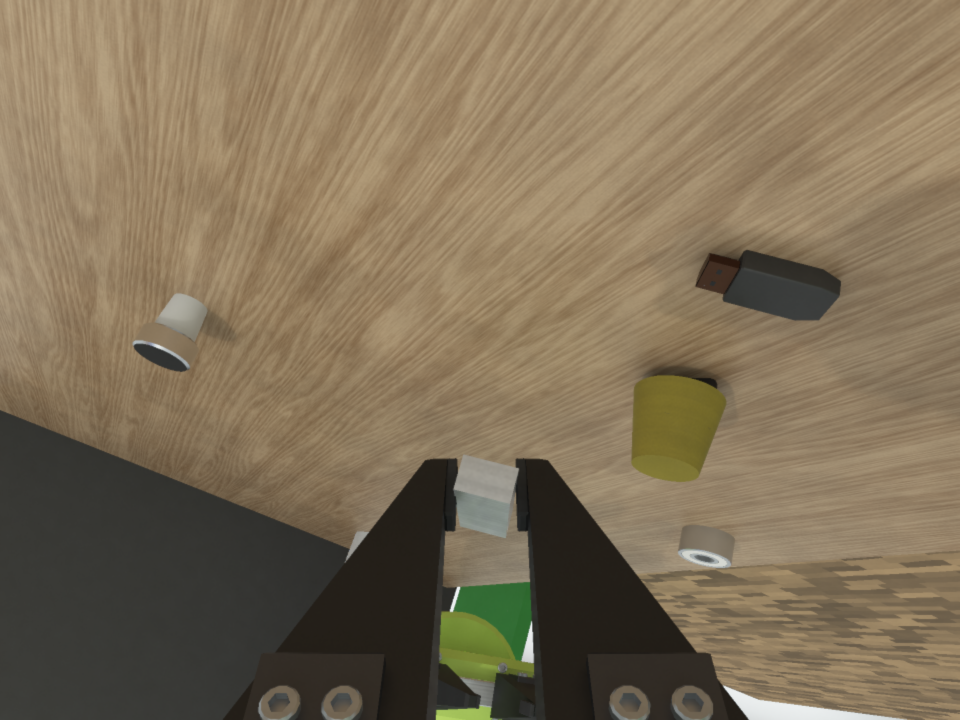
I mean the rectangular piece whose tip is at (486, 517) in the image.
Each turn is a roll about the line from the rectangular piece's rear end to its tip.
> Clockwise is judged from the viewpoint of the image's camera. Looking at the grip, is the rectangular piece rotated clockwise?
yes

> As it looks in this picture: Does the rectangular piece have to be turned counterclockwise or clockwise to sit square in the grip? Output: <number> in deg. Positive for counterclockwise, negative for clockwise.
14.6
